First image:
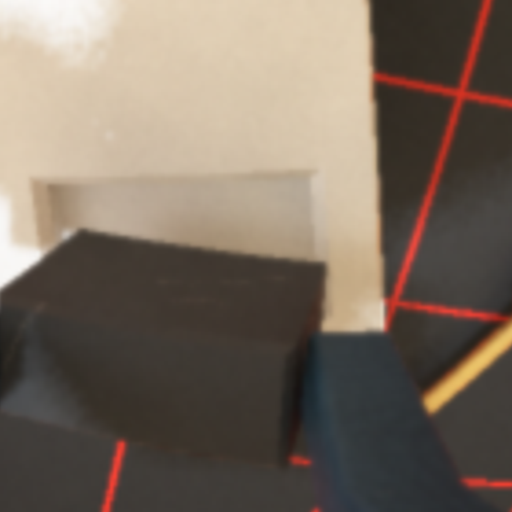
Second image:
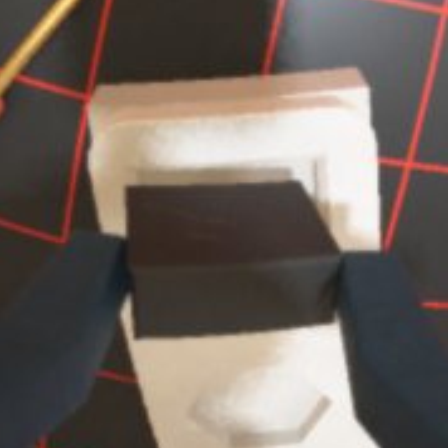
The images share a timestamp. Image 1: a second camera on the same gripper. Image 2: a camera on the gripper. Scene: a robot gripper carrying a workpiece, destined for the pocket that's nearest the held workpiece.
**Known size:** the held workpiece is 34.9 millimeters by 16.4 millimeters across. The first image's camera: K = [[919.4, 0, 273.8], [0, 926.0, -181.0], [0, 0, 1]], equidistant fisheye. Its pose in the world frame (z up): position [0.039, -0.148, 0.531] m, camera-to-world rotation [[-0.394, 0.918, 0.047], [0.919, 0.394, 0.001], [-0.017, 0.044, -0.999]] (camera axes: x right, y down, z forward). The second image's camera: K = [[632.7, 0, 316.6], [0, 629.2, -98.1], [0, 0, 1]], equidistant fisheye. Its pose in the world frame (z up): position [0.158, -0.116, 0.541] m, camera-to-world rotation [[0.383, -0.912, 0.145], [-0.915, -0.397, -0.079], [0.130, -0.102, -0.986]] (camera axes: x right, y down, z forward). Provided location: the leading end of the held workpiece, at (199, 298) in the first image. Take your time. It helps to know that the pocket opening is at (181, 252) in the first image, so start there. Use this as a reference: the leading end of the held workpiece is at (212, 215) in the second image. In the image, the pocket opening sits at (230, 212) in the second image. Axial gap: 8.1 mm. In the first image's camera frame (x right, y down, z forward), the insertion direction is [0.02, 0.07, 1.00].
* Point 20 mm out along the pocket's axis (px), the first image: (162, 312)
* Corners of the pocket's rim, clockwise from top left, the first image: (44, 188), (310, 182), (318, 308), (60, 312)
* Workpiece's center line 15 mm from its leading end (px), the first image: (169, 340)
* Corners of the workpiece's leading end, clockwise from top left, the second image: (129, 186), (294, 182), (290, 238), (132, 245)
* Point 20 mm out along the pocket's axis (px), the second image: (231, 260)
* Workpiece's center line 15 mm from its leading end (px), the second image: (224, 257)
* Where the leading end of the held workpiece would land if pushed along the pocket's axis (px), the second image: (213, 198)
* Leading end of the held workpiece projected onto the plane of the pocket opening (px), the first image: (204, 275)

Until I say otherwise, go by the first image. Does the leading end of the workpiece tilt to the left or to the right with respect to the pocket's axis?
Right

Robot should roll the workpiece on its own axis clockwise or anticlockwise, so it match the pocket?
anticlockwise

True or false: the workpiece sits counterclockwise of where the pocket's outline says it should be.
False.

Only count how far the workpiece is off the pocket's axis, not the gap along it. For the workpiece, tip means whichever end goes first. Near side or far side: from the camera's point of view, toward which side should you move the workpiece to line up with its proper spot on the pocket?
Near side

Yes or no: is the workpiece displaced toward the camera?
No

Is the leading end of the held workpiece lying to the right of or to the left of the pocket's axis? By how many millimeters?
4.2 mm right

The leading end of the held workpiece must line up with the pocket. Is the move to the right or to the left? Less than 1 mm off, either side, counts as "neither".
Left
